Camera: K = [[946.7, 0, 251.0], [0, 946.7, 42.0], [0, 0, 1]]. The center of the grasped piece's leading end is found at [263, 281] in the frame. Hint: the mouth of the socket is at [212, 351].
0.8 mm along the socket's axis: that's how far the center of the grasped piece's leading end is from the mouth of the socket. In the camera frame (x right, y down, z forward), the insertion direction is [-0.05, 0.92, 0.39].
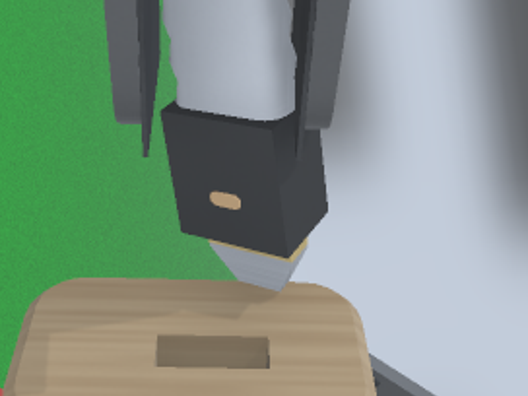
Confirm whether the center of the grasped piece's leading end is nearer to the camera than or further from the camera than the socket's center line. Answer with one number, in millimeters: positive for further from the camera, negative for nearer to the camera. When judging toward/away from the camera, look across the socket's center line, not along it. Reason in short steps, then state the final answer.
Tip at [263, 281], socket at [212, 351]
Gap along the axis ≈ 0.8 mm
Pushed straight in, it lands at [263, 285]
Its miss has a component of 68.5 px further from the camera
Scale that way ≈ 4.66 px/mm
Offset = 68.5 / 4.66 = 14.7 mm
=> 14.7

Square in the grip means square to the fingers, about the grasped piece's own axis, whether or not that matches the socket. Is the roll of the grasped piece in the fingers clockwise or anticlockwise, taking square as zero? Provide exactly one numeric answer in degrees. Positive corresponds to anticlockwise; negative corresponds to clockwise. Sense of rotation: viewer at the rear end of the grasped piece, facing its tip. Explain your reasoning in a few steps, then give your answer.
Across its tip, its midline runs from [242, 275] to [284, 286]
Square in the fingers, that would run from [239, 283] to [287, 278]
So it's rolled about 31° clockwise
=> -31

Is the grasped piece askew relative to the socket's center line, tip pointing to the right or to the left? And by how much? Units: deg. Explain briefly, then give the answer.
Tip at [263, 281]
30 mm back along its center line: [237, 101]
If it were straight, that would be at [274, 101]
The difference has a component of 36.8 px to the left
At about 7.32 px/mm, that's 36.8 / 7.32 = 5.0 mm
Its rear end leans asin(5.0 / 30) = 10° that way, so its tip points to the right
=> Right, 10°

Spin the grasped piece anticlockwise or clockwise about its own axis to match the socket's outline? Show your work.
Across its tip, its midline runs from [242, 275] to [284, 286]
Matched to the socket, that would run from [239, 283] to [287, 278]
So it's rolled about 32° clockwise
=> Anticlockwise

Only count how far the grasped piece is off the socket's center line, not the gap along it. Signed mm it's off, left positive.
-6.6 mm

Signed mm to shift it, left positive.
6.6 mm

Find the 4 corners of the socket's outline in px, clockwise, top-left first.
[157, 334], [268, 336], [270, 369], [154, 366]

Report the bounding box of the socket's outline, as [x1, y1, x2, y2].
[154, 334, 270, 369]

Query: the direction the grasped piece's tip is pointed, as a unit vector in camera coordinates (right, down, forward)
[0.12, 0.92, 0.38]

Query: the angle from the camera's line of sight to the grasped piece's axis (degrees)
53°

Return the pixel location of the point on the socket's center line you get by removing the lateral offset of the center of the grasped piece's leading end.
[212, 346]
